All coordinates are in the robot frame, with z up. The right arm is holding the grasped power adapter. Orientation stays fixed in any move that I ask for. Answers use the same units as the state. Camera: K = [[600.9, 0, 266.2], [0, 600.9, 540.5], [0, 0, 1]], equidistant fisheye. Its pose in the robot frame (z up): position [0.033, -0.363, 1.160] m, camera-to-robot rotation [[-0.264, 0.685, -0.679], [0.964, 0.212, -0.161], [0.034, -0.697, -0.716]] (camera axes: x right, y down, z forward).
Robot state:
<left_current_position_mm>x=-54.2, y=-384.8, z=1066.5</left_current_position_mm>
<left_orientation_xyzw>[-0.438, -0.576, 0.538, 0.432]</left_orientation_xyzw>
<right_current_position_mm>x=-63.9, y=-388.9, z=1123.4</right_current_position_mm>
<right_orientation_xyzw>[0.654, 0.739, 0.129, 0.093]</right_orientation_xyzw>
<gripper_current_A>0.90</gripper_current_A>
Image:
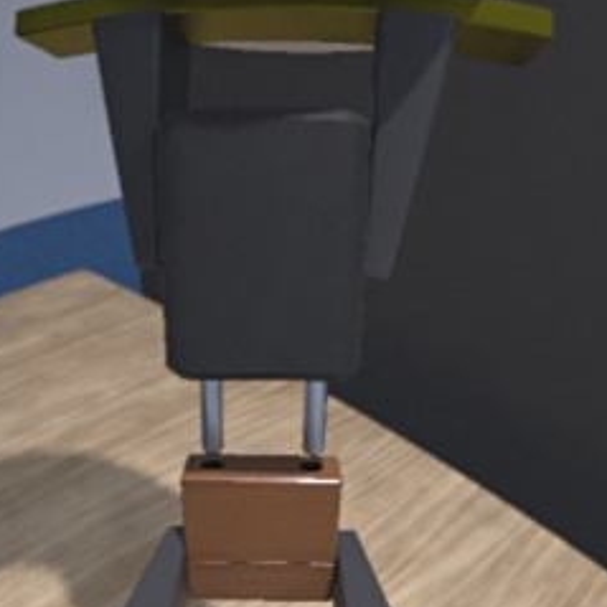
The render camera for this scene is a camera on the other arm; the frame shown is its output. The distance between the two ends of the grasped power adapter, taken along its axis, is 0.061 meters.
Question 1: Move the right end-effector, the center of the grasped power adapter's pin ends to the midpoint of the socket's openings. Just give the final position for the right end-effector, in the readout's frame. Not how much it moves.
x=-63.1, y=-388.7, z=1120.4
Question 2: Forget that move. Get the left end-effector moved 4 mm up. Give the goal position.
x=-54.2, y=-384.8, z=1070.5
